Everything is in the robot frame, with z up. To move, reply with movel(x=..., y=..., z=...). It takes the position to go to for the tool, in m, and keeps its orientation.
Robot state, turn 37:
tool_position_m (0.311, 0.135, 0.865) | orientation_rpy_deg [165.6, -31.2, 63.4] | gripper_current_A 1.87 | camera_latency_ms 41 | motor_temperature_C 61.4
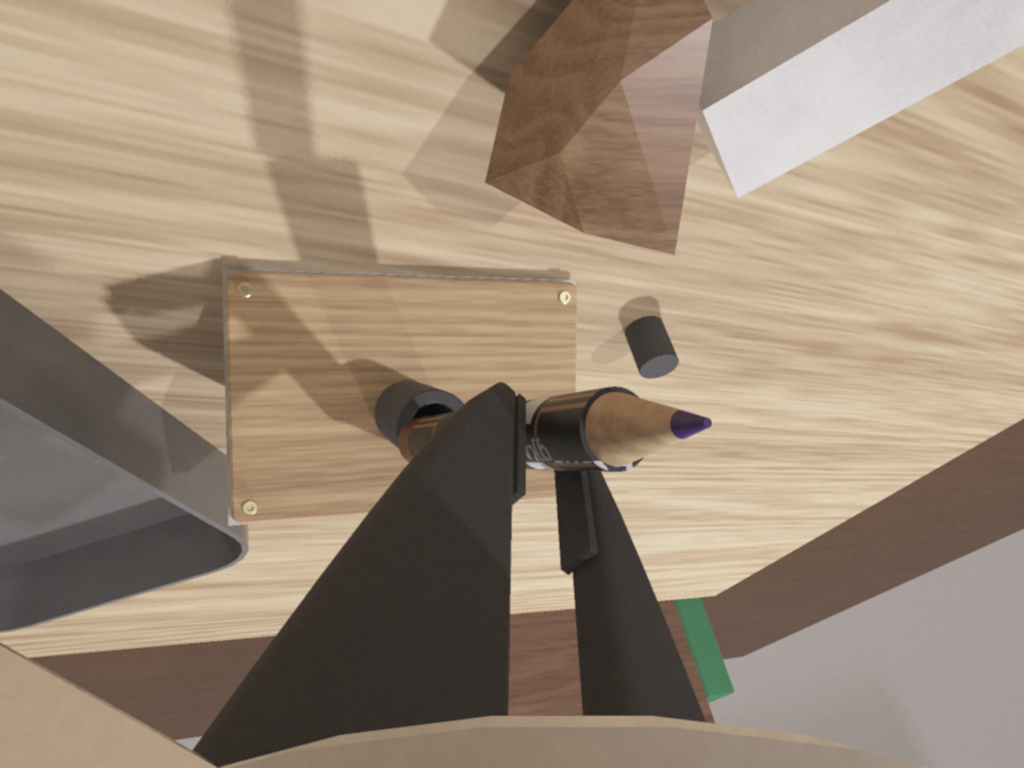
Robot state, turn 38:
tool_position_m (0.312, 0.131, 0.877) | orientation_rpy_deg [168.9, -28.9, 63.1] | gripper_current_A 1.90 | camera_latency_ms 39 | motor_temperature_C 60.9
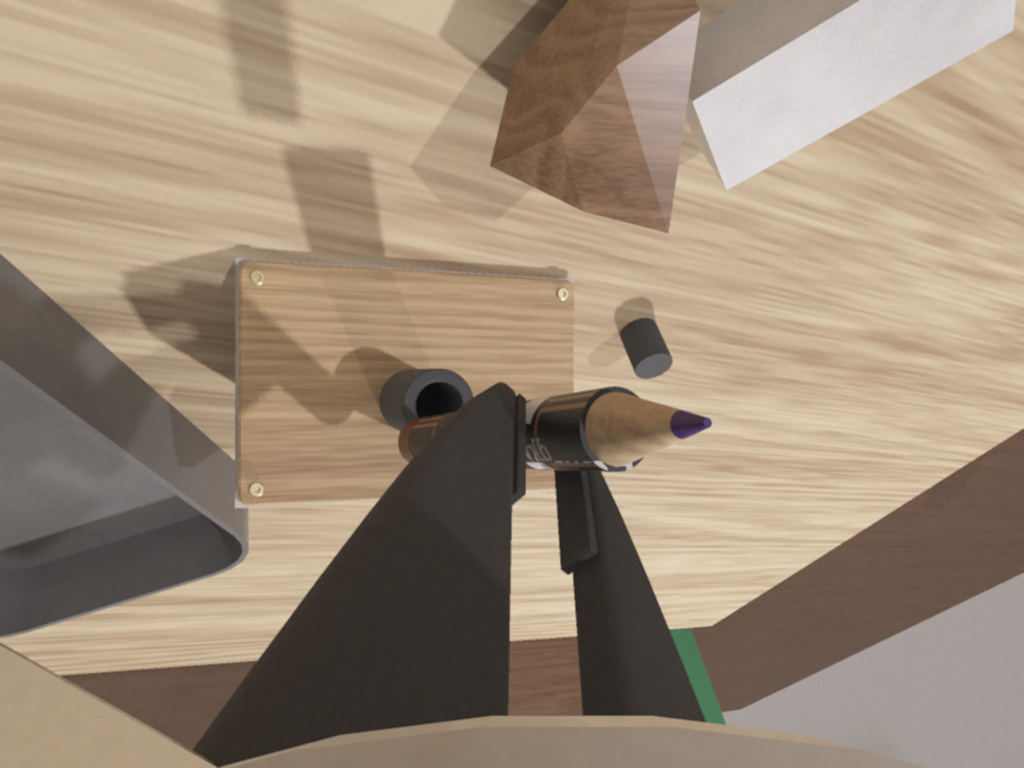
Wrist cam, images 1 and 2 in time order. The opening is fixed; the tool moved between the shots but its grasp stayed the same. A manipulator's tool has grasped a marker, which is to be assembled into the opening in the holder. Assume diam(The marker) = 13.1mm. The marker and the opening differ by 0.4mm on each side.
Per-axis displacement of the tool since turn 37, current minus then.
(0.001, -0.004, 0.012)
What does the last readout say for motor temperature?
60.9 C
